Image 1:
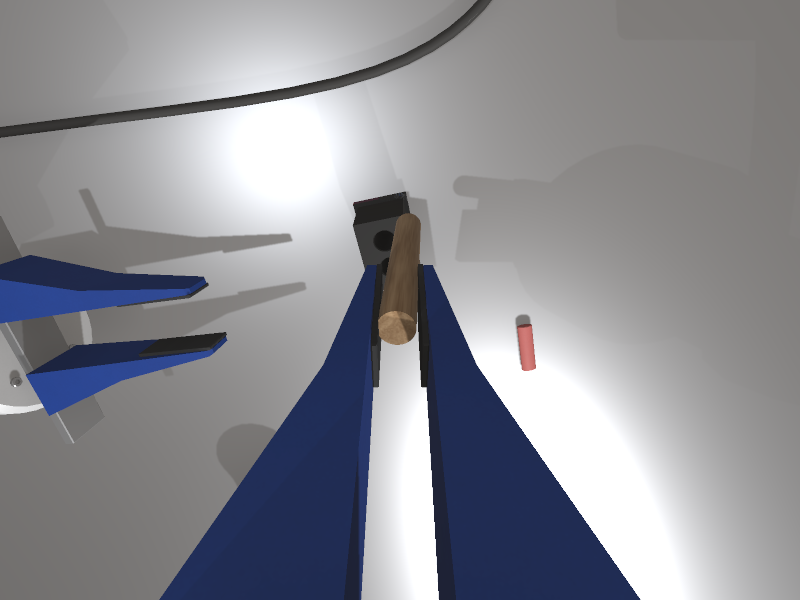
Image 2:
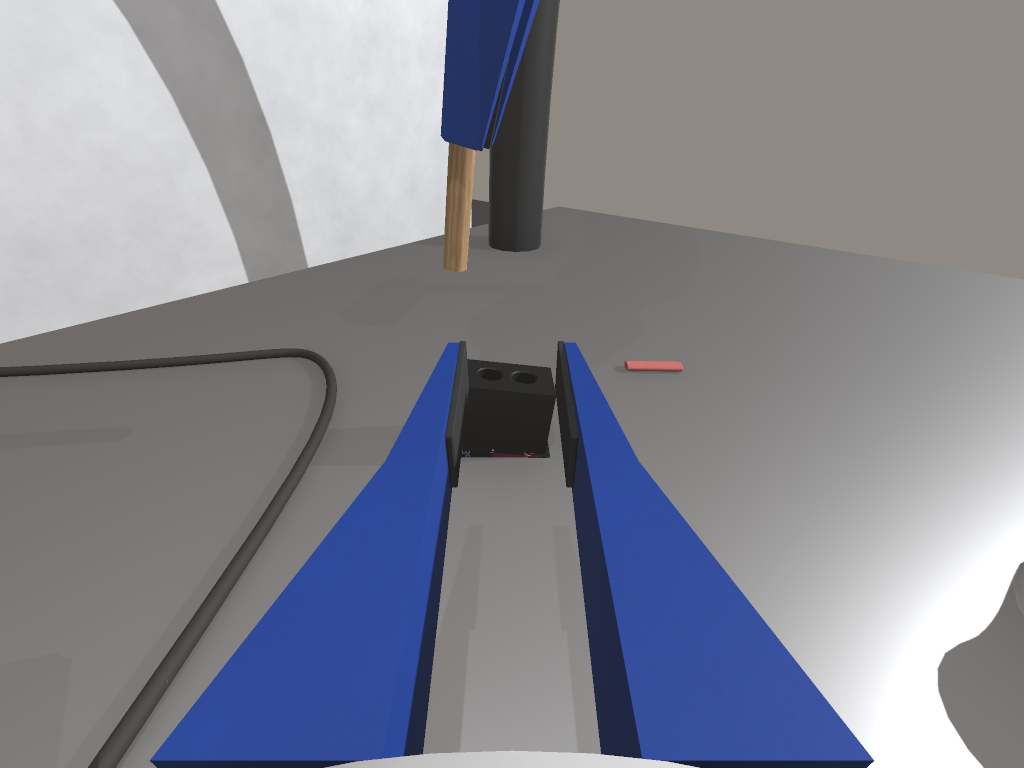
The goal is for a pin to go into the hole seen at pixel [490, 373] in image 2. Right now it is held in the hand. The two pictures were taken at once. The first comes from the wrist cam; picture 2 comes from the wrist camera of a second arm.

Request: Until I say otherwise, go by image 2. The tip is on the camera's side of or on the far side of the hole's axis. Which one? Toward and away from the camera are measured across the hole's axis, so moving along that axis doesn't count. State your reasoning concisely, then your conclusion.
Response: Image 2: tip at [454, 267], hole at [490, 373]
Image 1: tip at [408, 225], hole at [384, 240]
Let g be the gap along the axis, d the offset away from image 2's camera, and s the offset to the right in image 2
s ≈ -21.4 mm
In image 2 it looks 46.4 mm out along the axis: 0.89 g + 0.46 d + 0.02 s = 46.4
In image 1 it looks 9.9 mm across the axis (right is positive): 0.95 d + 0.3 s = 9.9
Solving: g = 43.7 mm, d = 17.2 mm
Final answer: far side

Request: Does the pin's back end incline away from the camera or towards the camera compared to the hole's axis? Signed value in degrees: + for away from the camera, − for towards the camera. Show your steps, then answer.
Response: If it were straight, the pin would be seen about 73° from end-on
It's seen about 70° from end-on
Its back end leans 73 - 70 = 3° towards the camera, so its tip points away from the camera
Final answer: -3

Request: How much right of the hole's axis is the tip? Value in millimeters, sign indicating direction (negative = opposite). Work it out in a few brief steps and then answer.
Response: Tip at [454, 267], hole at [490, 373]
Gap along the axis ≈ 43.9 mm
Pushed straight in, it lands at [448, 353]
Its miss has a component of 44.2 px left
Scale that way ≈ 2.06 px/mm
Offset = 44.2 / 2.06 = 21.5 mm
Final answer: -21.5

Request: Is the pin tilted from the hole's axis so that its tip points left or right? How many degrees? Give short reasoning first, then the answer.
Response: Tip at [454, 267]
30 mm back along its center line: [458, 200]
If it were straight, that would be at [460, 199]
The difference has a component of 0.8 px left
At about 2.34 px/mm, that's 0.8 / 2.34 = 0.3 mm
Its back end leans asin(0.3 / 30) = 1° that way, so its tip points right
Final answer: right, 1°
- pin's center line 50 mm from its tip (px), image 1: [402, 274]
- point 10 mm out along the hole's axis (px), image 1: [384, 247]
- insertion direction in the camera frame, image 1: [0.00, -0.49, 0.87]
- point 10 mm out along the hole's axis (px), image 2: [492, 354]
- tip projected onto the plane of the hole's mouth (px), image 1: [407, 197]

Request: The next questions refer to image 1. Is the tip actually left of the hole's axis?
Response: no

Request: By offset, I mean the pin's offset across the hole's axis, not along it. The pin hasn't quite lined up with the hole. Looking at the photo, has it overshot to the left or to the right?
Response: It has overshot to the right.
